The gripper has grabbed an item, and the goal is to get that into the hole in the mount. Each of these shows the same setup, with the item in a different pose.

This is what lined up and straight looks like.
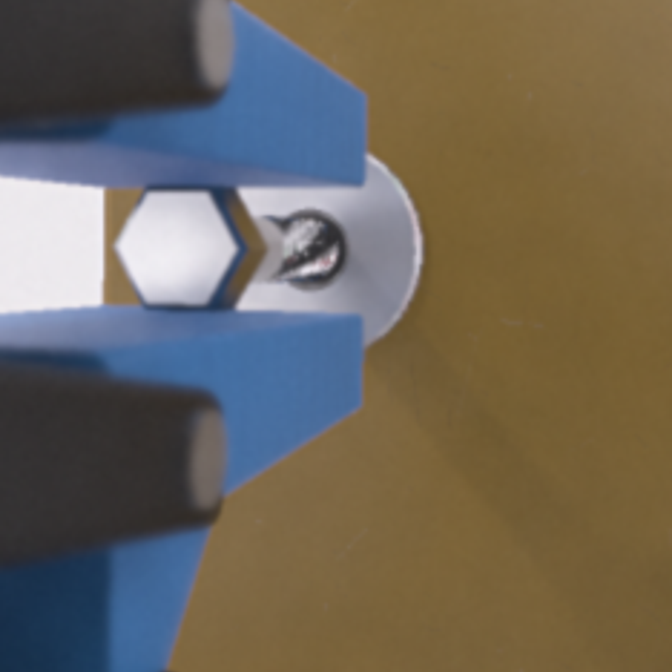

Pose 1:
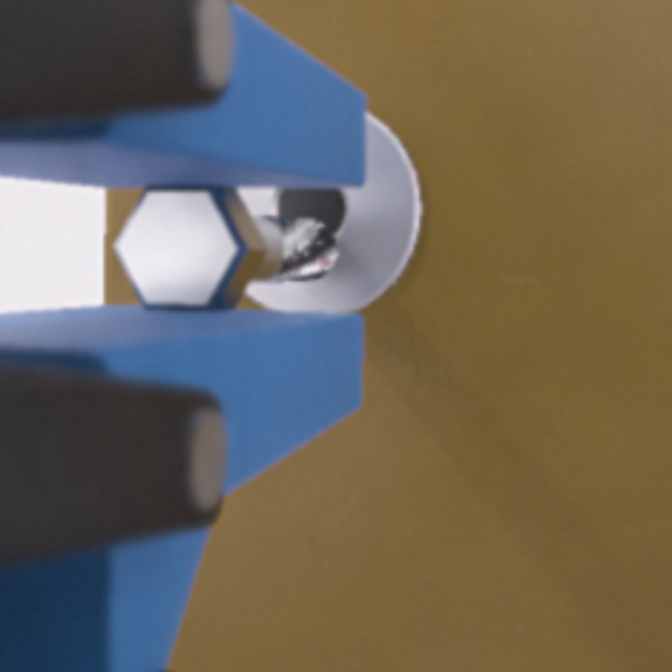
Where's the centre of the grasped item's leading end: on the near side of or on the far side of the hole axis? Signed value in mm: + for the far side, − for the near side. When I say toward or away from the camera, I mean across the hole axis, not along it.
0

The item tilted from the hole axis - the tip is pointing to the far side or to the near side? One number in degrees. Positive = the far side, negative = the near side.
0

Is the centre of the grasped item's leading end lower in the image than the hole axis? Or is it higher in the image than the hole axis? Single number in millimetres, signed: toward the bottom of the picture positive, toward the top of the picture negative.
4
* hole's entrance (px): (309, 209)
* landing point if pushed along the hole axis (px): (311, 250)
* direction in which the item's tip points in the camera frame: [0.36, 0.00, 0.93]

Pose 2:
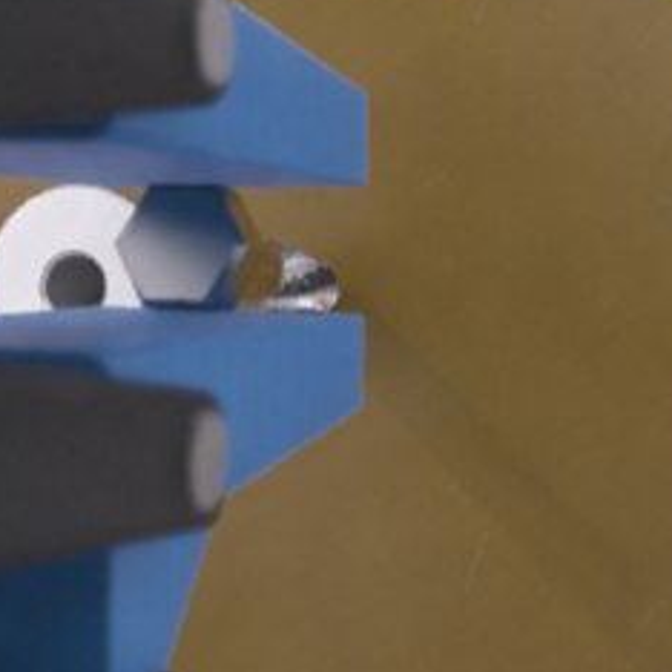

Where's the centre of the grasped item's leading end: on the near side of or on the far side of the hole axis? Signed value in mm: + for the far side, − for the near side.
-26

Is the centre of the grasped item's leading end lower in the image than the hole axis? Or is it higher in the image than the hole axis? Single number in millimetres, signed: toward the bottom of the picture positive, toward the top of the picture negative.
2
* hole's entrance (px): (73, 287)
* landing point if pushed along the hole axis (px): (313, 289)
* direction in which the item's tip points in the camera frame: [0.37, 0.13, 0.92]

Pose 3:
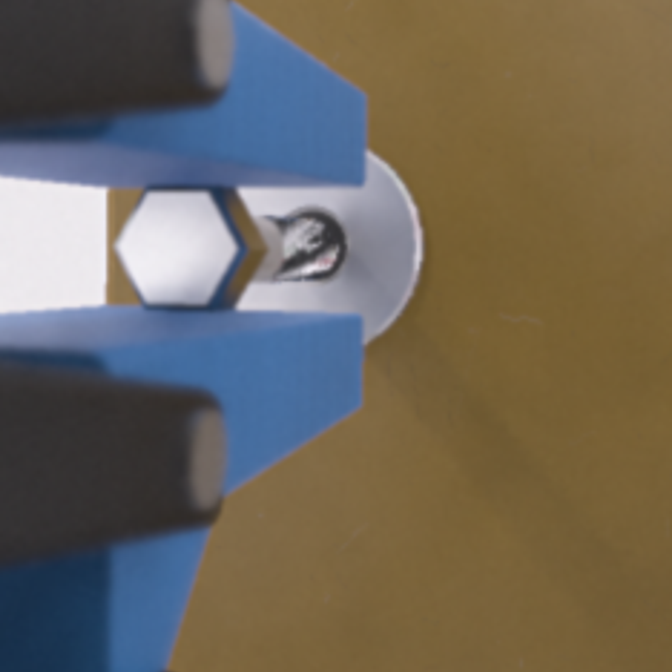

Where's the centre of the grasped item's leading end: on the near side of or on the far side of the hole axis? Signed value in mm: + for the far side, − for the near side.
0

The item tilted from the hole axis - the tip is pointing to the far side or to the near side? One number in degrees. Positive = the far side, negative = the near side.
0

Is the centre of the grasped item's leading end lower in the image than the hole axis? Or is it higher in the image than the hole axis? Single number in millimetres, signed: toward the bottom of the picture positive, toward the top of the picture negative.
0
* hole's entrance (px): (310, 246)
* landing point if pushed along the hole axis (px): (313, 249)
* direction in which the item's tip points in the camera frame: [0.36, 0.00, 0.93]

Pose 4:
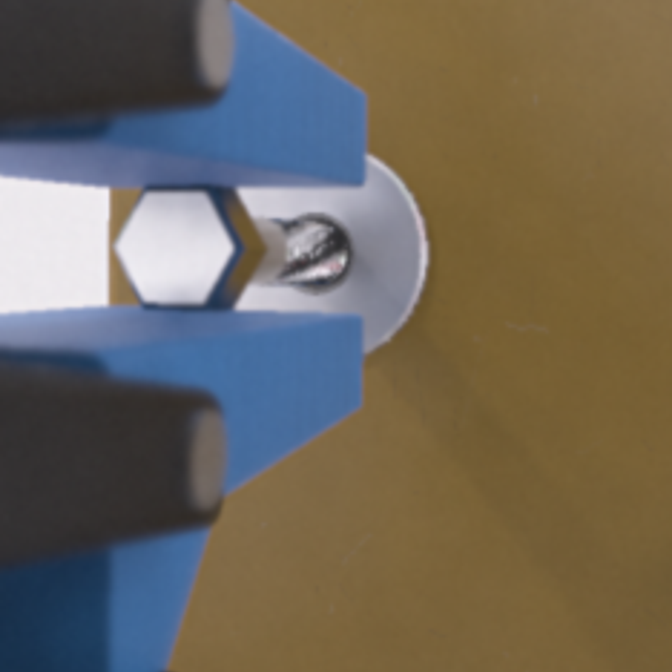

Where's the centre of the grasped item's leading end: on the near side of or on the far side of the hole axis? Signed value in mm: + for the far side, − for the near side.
0

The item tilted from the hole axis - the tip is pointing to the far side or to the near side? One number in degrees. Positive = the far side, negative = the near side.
-2

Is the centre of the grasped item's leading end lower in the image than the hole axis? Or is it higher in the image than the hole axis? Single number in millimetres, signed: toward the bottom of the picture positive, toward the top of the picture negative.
0
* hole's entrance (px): (314, 253)
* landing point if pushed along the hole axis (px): (318, 253)
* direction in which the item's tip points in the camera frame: [0.40, 0.02, 0.92]

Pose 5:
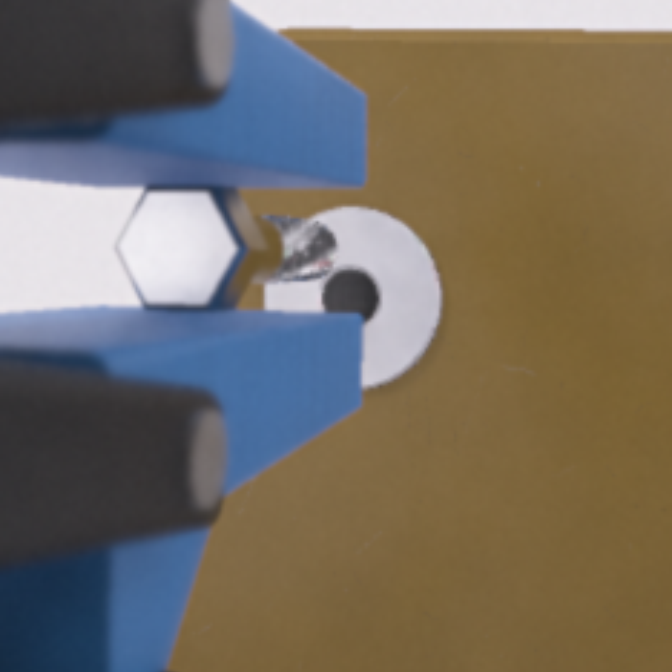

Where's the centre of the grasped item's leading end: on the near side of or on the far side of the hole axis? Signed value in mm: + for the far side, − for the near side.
-4

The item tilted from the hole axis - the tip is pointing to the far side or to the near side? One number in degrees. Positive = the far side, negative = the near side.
1

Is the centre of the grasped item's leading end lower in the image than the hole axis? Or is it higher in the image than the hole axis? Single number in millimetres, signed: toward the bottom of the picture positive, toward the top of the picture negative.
-5
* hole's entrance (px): (348, 298)
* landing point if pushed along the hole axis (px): (386, 259)
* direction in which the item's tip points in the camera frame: [0.36, 0.00, 0.93]

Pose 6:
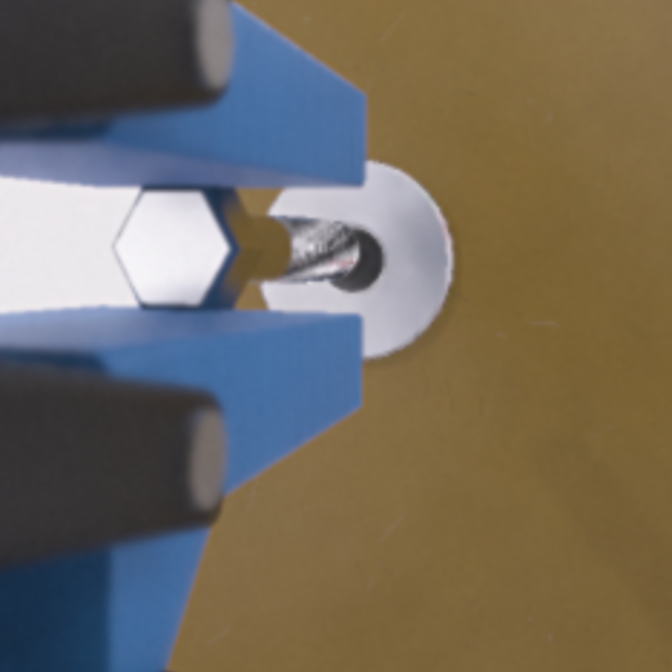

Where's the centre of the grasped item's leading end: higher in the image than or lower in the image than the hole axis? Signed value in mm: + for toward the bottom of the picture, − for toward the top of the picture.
-1

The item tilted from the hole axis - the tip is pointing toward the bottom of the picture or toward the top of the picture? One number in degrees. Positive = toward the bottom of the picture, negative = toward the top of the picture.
0

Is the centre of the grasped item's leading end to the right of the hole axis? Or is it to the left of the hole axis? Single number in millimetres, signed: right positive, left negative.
2
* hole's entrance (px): (350, 260)
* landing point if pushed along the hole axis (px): (369, 250)
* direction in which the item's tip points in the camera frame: [0.44, 0.01, 0.90]
